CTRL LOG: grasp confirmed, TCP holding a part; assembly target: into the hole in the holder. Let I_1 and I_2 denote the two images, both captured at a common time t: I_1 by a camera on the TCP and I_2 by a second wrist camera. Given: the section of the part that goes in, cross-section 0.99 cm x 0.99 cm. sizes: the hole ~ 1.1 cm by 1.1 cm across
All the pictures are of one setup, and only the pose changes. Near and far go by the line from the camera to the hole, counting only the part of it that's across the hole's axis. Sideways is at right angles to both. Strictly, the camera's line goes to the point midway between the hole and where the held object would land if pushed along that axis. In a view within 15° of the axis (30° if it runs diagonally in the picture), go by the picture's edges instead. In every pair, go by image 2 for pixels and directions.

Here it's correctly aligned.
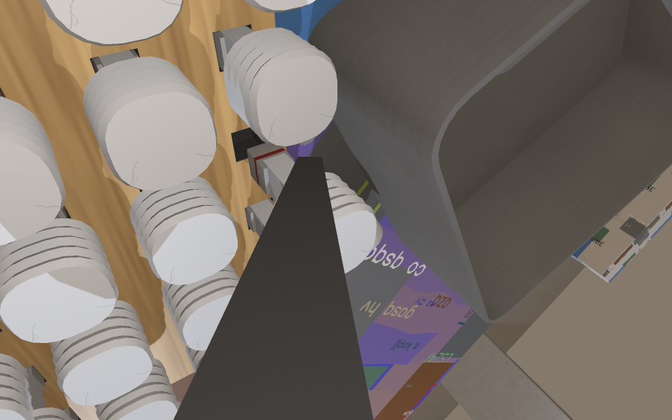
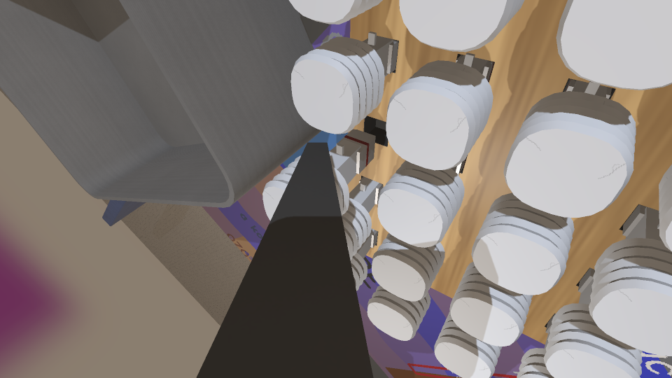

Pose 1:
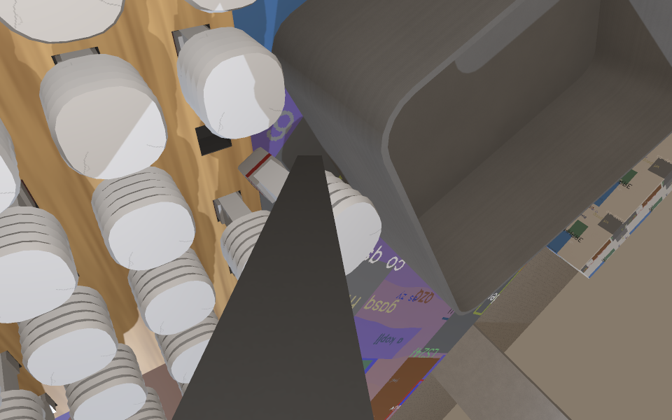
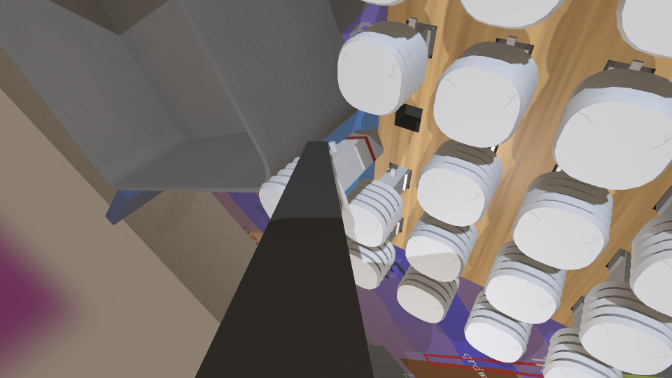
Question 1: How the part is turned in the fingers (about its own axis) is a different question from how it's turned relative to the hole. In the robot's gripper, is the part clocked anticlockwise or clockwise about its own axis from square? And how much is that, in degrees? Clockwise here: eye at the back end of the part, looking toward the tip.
anticlockwise, 25 degrees
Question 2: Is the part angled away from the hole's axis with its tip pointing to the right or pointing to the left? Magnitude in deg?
right, 3 degrees
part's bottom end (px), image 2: [372, 138]
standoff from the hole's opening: 21.9 mm

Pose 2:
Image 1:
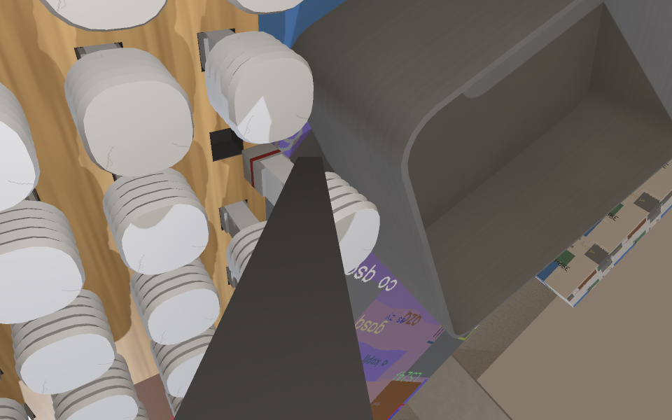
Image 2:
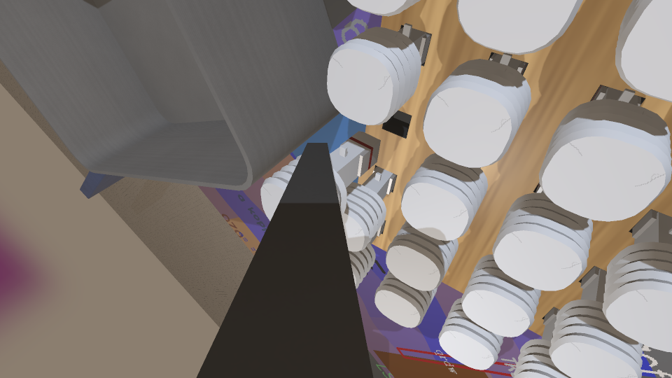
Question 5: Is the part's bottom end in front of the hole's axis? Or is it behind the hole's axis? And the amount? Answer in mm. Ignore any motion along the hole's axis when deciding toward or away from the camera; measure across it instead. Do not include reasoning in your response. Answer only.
behind, 3.8 mm
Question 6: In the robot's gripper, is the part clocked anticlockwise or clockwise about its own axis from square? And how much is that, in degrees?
clockwise, 4 degrees
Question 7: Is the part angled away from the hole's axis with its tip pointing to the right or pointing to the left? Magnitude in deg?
right, 4 degrees
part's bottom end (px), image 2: [370, 144]
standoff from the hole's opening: 15.7 mm

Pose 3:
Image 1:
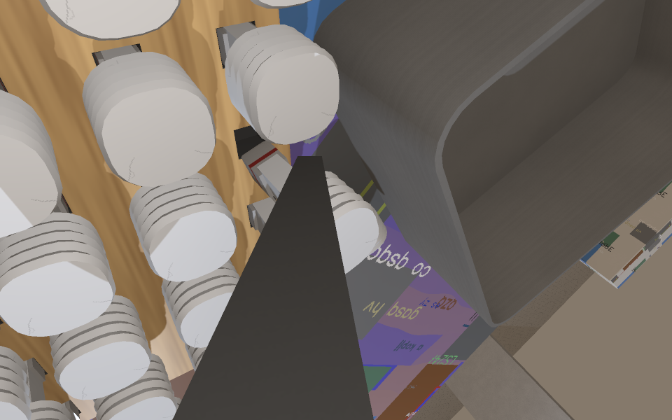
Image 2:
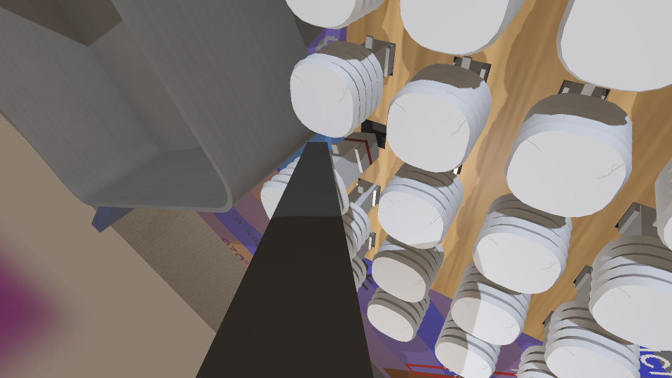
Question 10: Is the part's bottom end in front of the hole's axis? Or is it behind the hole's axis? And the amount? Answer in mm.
in front, 2.1 mm
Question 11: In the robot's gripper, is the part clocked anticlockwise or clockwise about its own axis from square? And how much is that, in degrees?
anticlockwise, 16 degrees
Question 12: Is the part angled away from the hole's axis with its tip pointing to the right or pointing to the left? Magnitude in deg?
right, 3 degrees
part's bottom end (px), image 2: [368, 141]
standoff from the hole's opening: 7.9 mm

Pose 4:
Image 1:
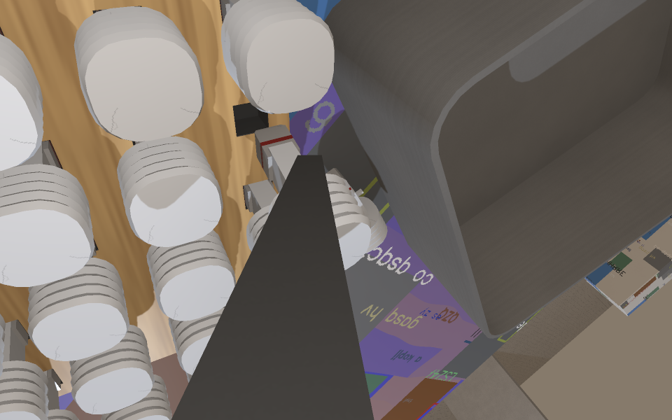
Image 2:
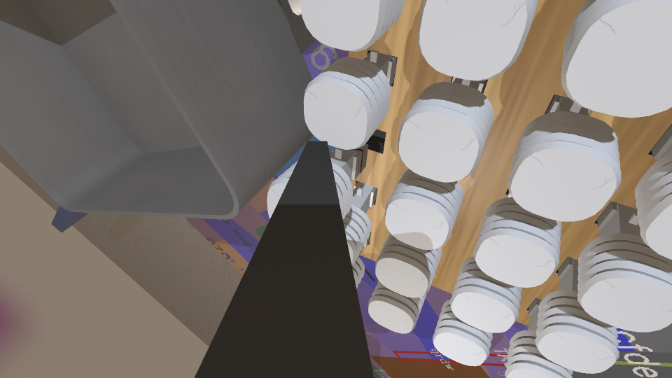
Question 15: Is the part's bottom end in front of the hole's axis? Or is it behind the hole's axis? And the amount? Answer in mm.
in front, 0.4 mm
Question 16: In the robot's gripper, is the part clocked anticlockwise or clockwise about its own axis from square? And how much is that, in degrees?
0 degrees
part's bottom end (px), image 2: [357, 150]
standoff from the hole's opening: 11.4 mm
